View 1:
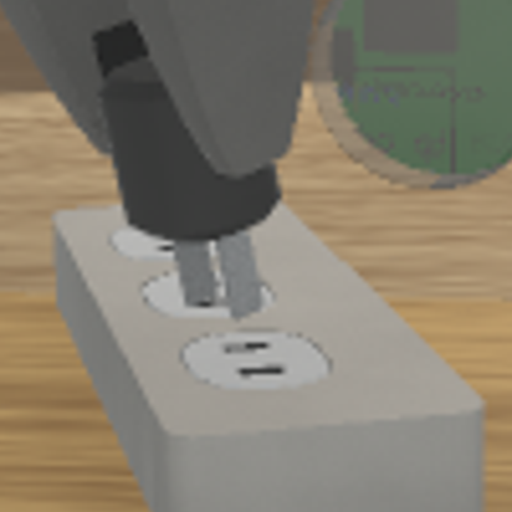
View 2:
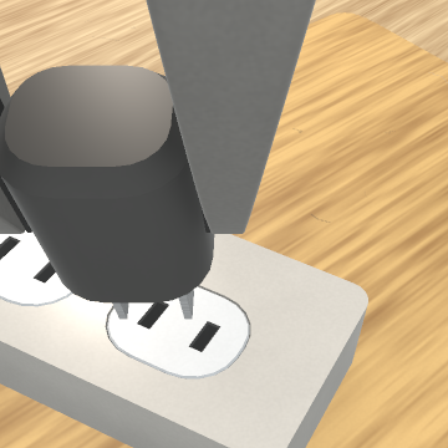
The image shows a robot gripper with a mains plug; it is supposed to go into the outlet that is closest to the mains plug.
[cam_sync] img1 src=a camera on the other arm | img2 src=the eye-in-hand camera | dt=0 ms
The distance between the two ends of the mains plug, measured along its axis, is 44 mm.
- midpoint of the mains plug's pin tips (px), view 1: [225, 307]
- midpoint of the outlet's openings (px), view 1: [254, 358]
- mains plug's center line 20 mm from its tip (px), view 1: [201, 199]
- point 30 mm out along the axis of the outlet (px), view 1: [249, 190]
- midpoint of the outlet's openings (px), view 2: [178, 325]
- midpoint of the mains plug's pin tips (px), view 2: [157, 306]
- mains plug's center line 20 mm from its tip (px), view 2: [133, 238]
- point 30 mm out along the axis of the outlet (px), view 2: [164, 208]
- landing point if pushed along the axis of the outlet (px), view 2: [162, 337]
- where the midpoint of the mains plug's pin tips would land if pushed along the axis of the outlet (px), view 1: [227, 358]
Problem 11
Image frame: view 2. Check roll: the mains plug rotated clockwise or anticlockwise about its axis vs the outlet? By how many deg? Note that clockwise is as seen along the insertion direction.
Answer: 26° anticlockwise
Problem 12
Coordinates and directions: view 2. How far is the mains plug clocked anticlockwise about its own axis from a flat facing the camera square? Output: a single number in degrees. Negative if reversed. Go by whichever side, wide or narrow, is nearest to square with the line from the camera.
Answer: -21
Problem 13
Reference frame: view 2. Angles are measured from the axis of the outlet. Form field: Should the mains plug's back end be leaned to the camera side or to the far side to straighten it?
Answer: The back end should be leaned 8° to the far side.
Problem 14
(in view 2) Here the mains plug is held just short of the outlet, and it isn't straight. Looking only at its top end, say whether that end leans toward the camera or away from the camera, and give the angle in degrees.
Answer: Toward the camera, 8°
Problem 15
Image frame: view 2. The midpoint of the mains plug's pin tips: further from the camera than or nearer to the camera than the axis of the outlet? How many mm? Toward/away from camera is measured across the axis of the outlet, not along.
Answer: 2.8 mm nearer
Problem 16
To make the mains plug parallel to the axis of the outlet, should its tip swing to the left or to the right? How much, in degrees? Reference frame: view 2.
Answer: 6° left
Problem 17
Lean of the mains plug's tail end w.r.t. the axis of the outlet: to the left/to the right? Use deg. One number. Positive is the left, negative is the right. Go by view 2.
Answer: 6
